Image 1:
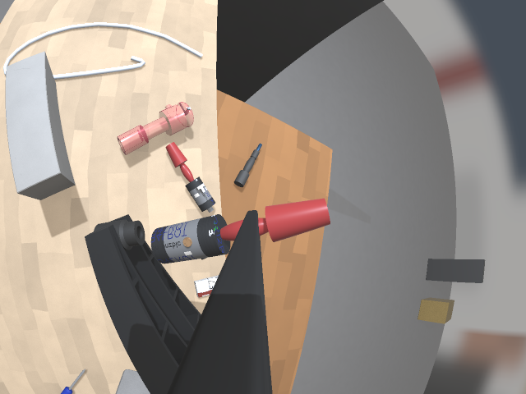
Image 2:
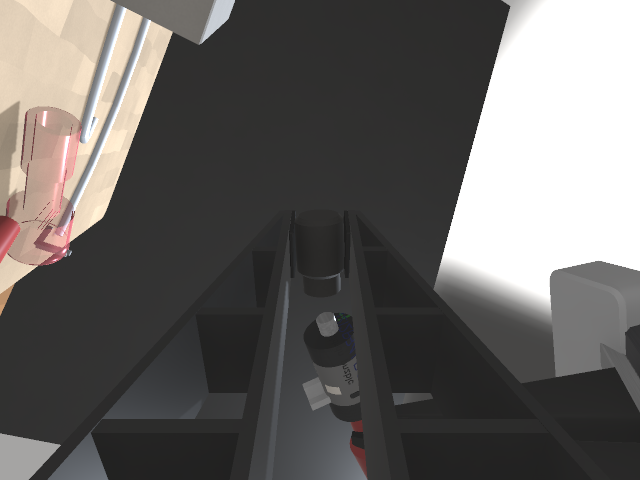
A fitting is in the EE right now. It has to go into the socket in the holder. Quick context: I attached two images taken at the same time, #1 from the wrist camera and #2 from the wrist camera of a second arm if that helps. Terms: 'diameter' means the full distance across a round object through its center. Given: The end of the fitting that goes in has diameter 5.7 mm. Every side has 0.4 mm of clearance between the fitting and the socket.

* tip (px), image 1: [154, 247]
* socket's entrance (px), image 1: [139, 232]
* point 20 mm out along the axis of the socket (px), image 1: [179, 226]
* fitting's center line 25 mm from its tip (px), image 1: [200, 238]
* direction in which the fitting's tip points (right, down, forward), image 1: [-0.96, 0.23, 0.18]
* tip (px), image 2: [324, 317]
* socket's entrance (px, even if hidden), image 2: [321, 289]
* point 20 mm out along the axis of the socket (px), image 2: [324, 344]
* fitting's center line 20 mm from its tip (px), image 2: [342, 366]
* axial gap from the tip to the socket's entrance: 5.7 mm
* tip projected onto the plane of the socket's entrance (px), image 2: [324, 300]
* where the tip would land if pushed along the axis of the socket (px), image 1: [143, 248]

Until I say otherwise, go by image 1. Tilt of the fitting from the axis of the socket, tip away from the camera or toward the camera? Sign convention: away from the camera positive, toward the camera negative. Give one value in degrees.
16

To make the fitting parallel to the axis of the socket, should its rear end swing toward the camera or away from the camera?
away

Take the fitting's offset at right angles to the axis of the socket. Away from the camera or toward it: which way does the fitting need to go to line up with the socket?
toward

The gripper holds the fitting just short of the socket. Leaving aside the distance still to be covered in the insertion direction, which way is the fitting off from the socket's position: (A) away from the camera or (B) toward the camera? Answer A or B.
A

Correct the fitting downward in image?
No
